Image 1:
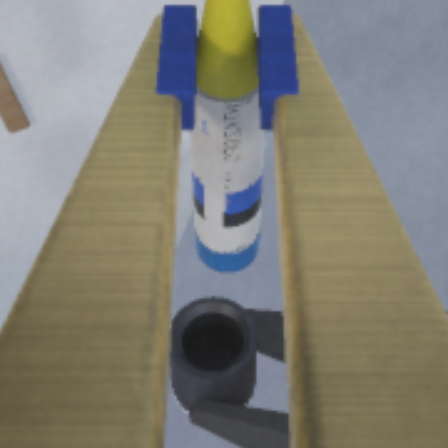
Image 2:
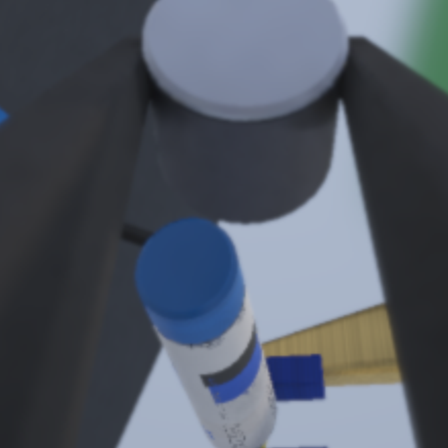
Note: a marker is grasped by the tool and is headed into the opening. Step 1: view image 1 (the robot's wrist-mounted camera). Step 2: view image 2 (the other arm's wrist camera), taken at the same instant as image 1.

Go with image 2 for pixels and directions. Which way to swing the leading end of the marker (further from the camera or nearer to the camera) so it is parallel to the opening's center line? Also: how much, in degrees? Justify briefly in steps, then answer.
Leading end at (185, 263)
50 mm back along its center line: (226, 377)
If it were straight, that would be at (198, 376)
The difference has a component of 3.9 px nearer to the camera
At about 5.14 px/mm, that's 3.9 / 5.14 = 0.8 mm
Its back end leans asin(0.8 / 50) = 1° that way, so its leading end points further from the camera
Final answer: 1° nearer
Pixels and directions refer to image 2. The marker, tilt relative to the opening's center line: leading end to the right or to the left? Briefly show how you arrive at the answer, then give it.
Leading end at (185, 263)
50 mm back along its center line: (226, 377)
If it were straight, that would be at (198, 376)
The difference has a component of 28.6 px to the right
At about 4.7 px/mm, that's 28.6 / 4.7 = 6.1 mm
Its back end leans asin(6.1 / 50) = 7° that way, so its leading end points to the left
Final answer: Left
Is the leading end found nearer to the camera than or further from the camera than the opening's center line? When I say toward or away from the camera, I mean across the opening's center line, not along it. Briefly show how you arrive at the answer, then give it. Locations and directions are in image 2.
Image 2: leading end at (185, 263), opening at (245, 142)
Image 1: leading end at (227, 245), opening at (212, 336)
Let g be the gap along the axis, d the offset away from image 2's camera, and s the offset to the right in image 2
s ≈ -10.5 mm
In image 2 it looks 19.7 mm out along the axis: 0.57 g - 0.82 d - 0.07 s = 19.7
In image 1 it looks 4.9 mm across the axis (right is positive): -0.99 d - 0.13 s = 4.9
Solving: g = 28.1 mm, d = -3.6 mm
Final answer: Nearer
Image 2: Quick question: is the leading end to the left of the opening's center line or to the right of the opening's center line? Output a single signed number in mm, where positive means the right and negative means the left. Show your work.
Leading end at (185, 263), opening at (245, 142)
Gap along the axis ≈ 28.1 mm
Pushed straight in, it lands at (175, 169)
Its miss has a component of 71.8 px to the left
Scale that way ≈ 6.86 px/mm
Offset = 71.8 / 6.86 = 10.5 mm
Final answer: -10.5
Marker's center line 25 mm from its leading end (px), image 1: (227, 193)
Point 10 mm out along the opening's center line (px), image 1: (211, 315)
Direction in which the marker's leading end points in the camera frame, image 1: [0.00, 0.72, 0.69]
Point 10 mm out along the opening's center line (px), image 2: (245, 180)
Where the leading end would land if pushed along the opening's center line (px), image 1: (227, 305)
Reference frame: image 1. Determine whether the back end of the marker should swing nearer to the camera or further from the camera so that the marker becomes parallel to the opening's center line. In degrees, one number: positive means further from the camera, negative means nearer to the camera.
7
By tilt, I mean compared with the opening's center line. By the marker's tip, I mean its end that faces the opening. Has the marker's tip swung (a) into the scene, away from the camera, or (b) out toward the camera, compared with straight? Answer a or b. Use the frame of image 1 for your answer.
a
